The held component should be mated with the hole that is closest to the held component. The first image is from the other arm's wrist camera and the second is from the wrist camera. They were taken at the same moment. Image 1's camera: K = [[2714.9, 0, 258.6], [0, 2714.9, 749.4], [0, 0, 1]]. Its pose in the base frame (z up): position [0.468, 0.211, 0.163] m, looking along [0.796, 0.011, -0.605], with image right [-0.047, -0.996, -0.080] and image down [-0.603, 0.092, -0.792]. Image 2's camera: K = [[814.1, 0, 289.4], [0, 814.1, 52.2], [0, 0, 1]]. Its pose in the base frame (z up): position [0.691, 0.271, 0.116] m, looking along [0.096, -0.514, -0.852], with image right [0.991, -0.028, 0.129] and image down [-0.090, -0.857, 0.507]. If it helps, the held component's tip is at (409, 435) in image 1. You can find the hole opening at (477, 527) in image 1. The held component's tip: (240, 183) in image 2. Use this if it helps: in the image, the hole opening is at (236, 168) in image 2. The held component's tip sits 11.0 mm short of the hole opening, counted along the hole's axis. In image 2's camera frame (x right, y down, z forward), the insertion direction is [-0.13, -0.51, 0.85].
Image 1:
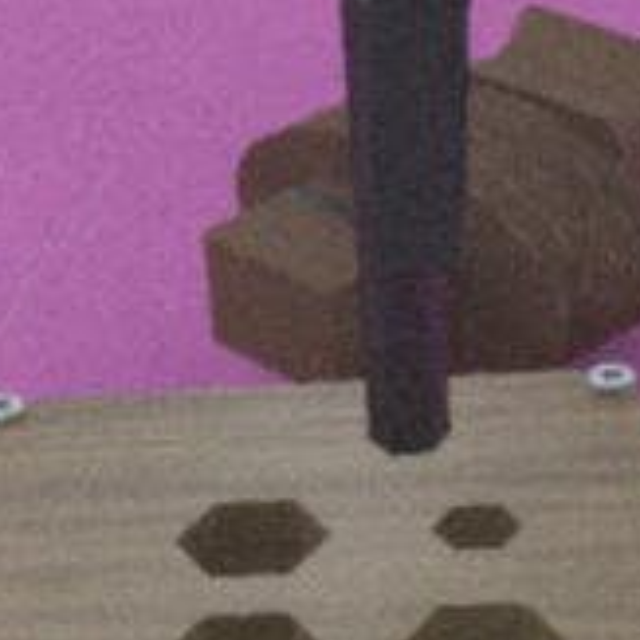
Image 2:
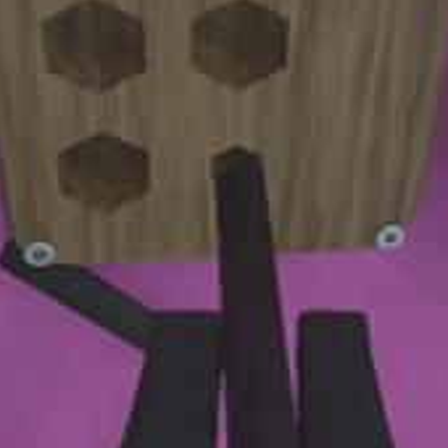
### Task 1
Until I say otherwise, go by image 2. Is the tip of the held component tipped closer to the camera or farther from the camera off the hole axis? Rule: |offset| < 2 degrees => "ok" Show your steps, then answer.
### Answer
If it were straight, the held component would be seen about 40° from end-on
It's seen about 40° from end-on
Its rear end leans 40 - 40 = 0°
So: ok

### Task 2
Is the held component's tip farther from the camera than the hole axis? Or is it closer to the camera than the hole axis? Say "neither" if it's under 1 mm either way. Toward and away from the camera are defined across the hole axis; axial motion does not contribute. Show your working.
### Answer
Image 2: tip at (240, 183), hole at (236, 168)
Image 1: tip at (409, 435), hole at (477, 527)
Let g be the gap along the axis, d the offset away from image 2's camera, and s the offset to the right in image 2
s ≈ 0.3 mm
In image 2 it looks 2.1 mm out along the axis: 0.63 g + 0.78 d = 2.1
In image 1 it looks -6.2 mm across the axis (right is positive): 0.99 d - 0.12 s = -6.2
Solving: g = 11.0 mm, d = -6.2 mm
So: closer

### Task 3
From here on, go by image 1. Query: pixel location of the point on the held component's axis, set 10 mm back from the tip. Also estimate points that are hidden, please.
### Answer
(404, 345)

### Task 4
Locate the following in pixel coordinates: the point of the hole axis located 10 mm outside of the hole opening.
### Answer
(474, 440)

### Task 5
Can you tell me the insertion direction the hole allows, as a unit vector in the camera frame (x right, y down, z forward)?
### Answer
[0.08, 0.79, 0.60]

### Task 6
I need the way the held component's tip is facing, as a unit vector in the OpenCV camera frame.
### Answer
[0.08, 0.78, 0.62]

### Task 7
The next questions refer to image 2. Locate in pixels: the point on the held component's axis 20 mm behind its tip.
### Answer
(249, 292)

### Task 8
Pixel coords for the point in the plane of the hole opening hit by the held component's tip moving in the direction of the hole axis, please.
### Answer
(234, 136)

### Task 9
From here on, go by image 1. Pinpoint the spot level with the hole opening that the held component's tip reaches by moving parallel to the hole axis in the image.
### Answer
(414, 532)

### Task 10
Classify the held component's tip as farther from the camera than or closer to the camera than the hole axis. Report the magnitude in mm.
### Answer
0.3 mm closer
